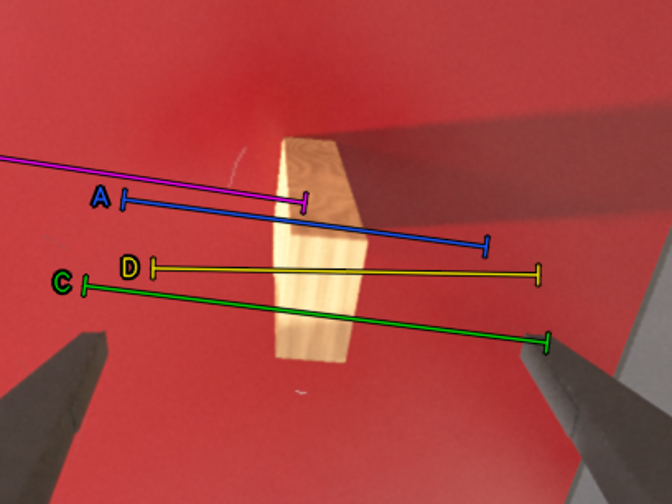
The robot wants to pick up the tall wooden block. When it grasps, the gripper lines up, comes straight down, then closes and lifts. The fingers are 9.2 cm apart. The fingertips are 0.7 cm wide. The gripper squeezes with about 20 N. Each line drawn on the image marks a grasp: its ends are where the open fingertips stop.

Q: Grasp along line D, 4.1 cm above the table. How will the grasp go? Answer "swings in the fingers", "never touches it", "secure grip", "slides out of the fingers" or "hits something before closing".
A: secure grip
